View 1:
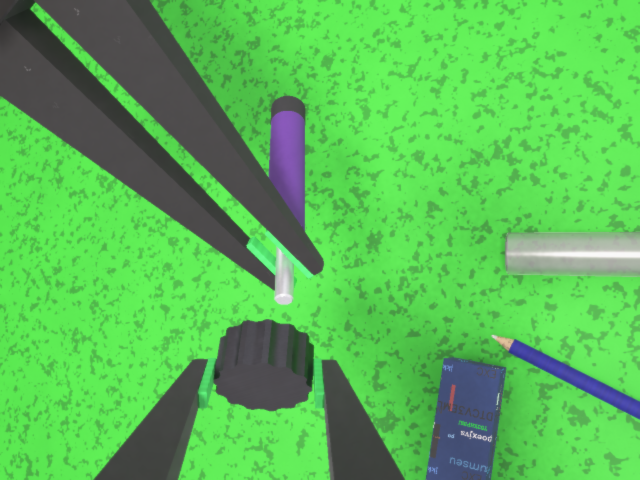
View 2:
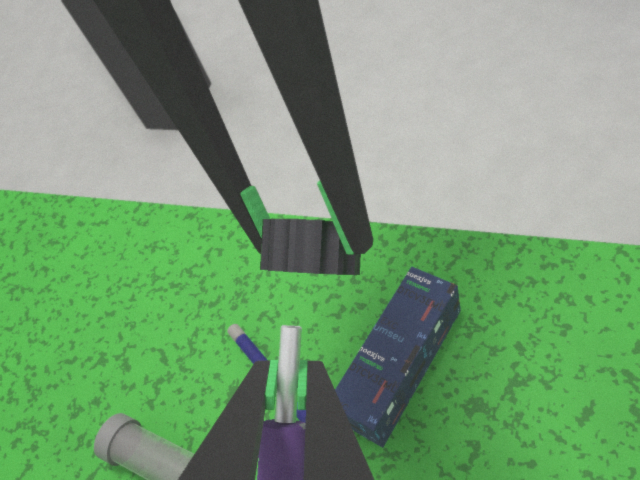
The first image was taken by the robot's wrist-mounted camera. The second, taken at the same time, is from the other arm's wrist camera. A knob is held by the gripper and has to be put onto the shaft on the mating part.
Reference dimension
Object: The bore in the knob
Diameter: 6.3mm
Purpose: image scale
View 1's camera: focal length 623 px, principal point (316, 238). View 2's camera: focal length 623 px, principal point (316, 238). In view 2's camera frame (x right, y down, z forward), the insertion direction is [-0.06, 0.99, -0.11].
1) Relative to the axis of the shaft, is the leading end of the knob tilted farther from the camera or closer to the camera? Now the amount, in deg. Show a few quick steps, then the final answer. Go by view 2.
If it were straight, the knob would be seen about 93° from end-on
It's seen about 89° from end-on
Its back end leans 93 - 89 = 4° closer to the camera, so its leading end points farther from the camera
=> farther, 4°
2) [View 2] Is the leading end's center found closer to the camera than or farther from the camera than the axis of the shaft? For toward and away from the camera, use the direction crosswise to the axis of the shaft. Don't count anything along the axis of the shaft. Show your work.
View 2: leading end at (309, 272), shaft at (291, 325)
View 1: leading end at (267, 345), shaft at (284, 300)
Let g be the gap along the axis, d the offset away from view 2's camera, and s the offset to the right in view 2
s ≈ 4.2 mm
In view 2 it looks 15.2 mm out along the axis: 1.0 g + 0.03 d = 15.2
In view 1 it looks -4.8 mm across the axis (right is positive): 0.73 d - 0.69 s = -4.8
Solving: g = 15.3 mm, d = -2.6 mm
=> closer
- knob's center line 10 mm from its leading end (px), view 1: (263, 375)
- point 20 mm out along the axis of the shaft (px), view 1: (282, 358)
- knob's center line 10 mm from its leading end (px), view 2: (311, 236)
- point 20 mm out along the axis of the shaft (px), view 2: (296, 255)
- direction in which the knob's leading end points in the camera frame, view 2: [-0.05, 1.00, -0.03]
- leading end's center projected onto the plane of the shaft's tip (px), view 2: (306, 326)
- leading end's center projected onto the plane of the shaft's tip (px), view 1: (268, 302)
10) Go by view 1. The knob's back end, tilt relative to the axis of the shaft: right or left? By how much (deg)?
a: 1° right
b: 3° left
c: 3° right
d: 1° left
b
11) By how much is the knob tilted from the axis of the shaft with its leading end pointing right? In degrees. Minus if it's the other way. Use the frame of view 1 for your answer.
+3
